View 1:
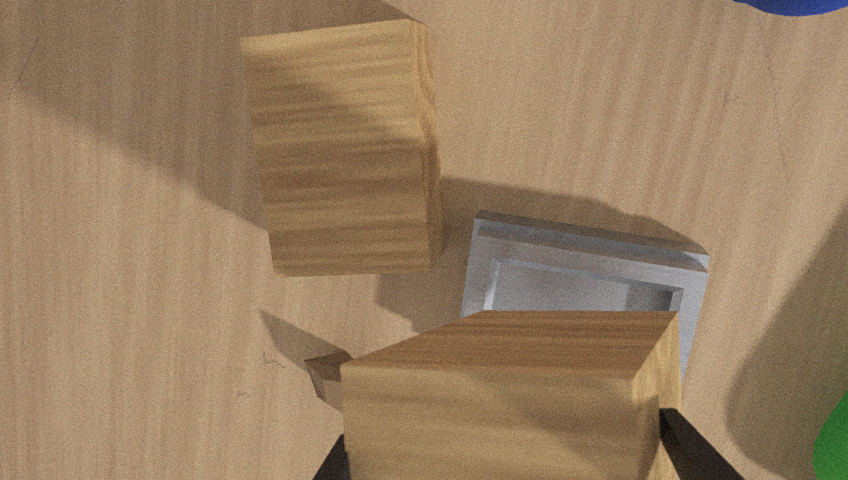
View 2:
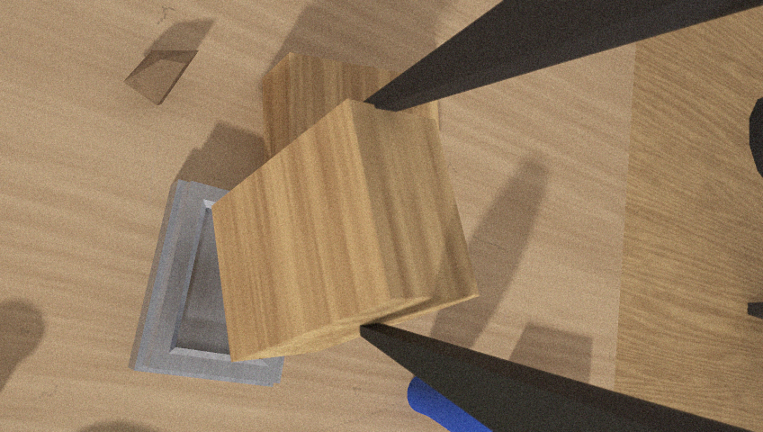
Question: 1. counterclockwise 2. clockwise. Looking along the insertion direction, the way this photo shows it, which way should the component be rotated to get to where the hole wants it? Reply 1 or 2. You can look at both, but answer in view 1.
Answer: 2
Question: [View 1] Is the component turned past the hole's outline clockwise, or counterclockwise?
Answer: counterclockwise
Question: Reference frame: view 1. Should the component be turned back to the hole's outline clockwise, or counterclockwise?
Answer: clockwise
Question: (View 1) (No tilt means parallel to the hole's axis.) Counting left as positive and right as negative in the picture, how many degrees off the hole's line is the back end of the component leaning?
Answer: 13°
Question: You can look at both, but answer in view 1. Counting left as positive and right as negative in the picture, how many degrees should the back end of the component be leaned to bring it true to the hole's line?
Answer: -13°
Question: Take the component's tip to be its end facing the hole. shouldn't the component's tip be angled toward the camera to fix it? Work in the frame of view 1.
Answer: yes
